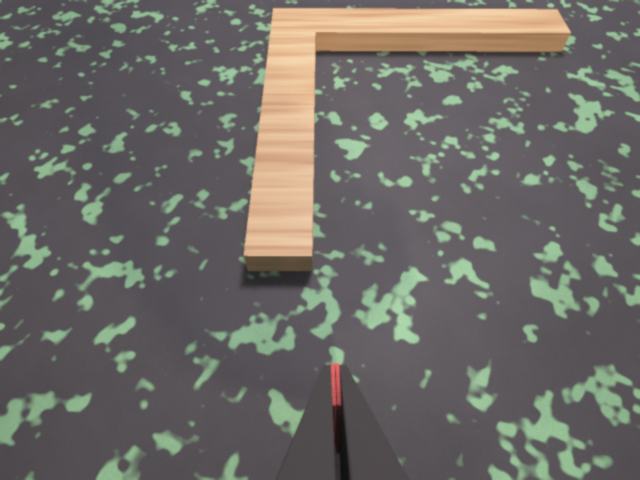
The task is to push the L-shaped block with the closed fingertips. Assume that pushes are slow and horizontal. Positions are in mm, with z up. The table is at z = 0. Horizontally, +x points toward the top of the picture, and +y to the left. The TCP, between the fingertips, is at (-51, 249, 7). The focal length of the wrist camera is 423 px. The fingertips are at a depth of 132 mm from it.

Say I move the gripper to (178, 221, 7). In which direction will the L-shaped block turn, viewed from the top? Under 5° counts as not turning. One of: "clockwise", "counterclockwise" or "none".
none

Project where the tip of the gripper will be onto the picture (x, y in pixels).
(372, 3)
